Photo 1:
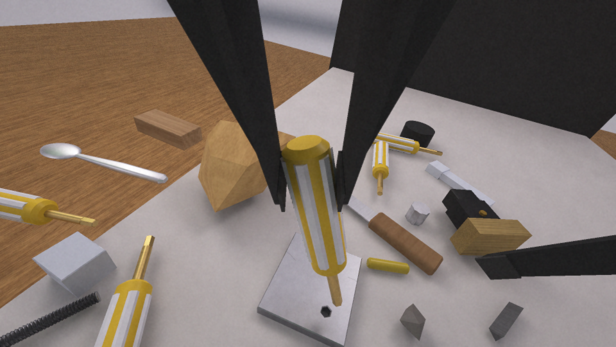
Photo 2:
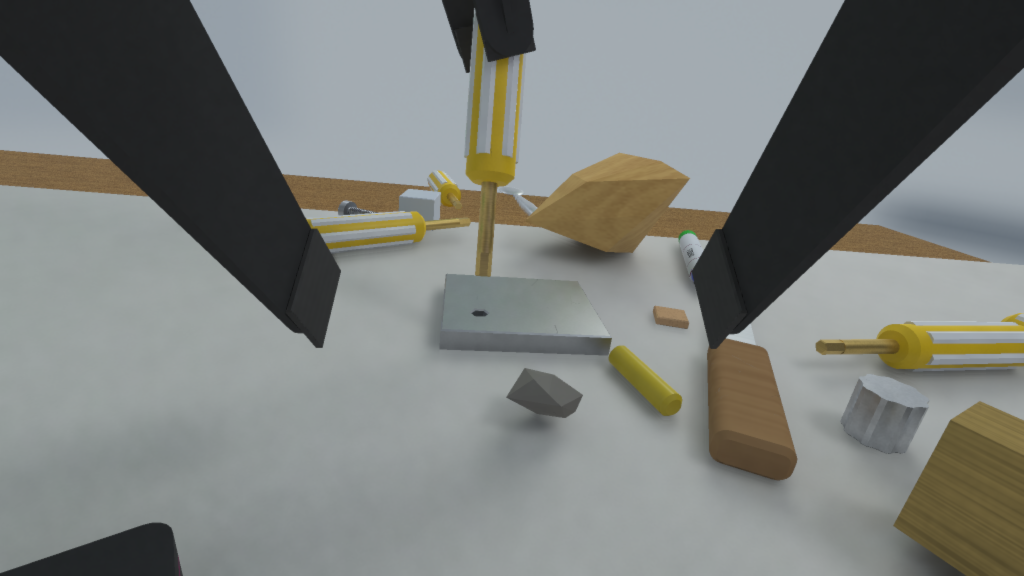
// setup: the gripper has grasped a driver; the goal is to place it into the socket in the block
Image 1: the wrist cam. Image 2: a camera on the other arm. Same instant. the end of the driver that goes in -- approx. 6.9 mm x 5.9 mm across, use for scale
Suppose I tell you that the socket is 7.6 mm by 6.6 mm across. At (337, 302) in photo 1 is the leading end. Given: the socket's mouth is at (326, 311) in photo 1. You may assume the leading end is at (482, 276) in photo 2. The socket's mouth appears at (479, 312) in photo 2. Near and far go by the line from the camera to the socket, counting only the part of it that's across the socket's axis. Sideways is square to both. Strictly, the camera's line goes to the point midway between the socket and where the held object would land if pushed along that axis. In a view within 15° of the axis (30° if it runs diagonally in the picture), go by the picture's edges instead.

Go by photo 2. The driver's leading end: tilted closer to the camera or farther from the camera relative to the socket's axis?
closer
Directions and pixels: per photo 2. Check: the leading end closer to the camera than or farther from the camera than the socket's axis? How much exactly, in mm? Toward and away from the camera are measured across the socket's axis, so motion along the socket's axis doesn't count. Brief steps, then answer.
Photo 2: leading end at (482, 276), socket at (479, 312)
Photo 1: leading end at (337, 302), socket at (326, 311)
Let g be the gap along the axis, d the offset away from photo 2's camera, and s the offset to the right in photo 2
s ≈ 0.1 mm
In photo 2 it looks 15.6 mm out along the axis: 0.9 g + 0.43 d = 15.6
In photo 1 it looks 4.2 mm across the axis (right is positive): -0.99 d - 0.1 s = 4.2
Solving: g = 19.4 mm, d = -4.3 mm
=> closer, 4.3 mm
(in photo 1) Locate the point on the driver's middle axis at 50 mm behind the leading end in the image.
(327, 252)
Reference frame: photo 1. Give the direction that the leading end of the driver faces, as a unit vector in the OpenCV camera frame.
[0.18, 0.84, 0.52]
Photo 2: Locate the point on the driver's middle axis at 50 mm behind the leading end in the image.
(491, 160)
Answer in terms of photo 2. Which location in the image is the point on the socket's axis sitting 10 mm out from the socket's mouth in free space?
(481, 292)
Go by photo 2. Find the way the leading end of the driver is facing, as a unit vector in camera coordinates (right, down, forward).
[-0.07, 1.00, 0.01]
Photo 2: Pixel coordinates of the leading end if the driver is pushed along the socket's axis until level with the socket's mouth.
(479, 316)
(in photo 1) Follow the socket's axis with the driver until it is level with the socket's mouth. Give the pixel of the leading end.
(331, 314)
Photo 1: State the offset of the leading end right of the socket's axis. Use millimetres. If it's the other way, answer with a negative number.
4.2
